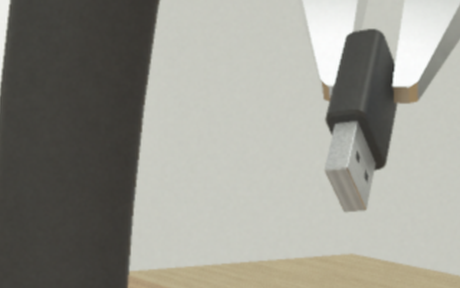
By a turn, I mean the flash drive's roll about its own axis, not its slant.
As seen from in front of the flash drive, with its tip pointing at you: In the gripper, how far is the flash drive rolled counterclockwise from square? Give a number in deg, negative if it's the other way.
13.7
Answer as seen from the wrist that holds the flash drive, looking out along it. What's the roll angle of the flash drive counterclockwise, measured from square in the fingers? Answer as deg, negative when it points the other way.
-13.7
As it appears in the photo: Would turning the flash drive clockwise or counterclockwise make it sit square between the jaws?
Clockwise
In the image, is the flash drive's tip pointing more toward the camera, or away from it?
Toward
